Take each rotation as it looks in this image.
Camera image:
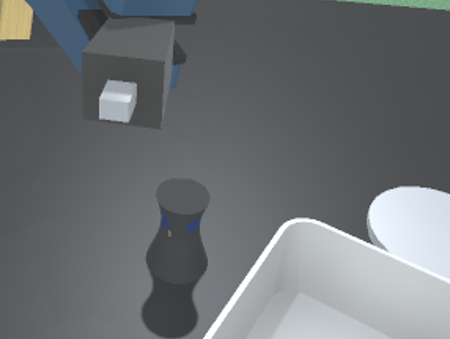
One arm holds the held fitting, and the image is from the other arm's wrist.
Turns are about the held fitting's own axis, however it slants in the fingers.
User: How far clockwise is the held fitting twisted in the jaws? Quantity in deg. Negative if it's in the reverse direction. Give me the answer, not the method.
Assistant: -9
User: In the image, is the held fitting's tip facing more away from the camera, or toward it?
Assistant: toward
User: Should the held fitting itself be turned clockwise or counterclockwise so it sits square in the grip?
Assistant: clockwise
